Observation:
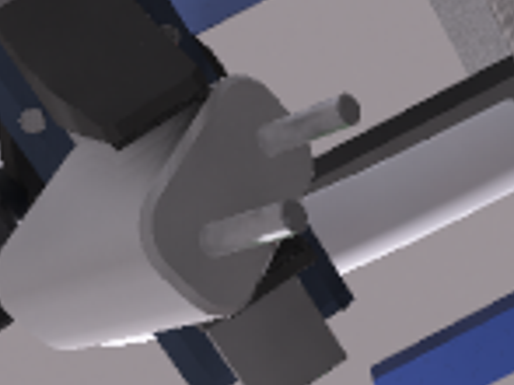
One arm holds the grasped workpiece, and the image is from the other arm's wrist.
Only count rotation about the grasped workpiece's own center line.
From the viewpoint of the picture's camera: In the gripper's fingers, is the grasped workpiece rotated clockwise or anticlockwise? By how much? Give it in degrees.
Anticlockwise, 15 degrees
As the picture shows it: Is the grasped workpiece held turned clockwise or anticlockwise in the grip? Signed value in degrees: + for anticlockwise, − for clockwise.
15
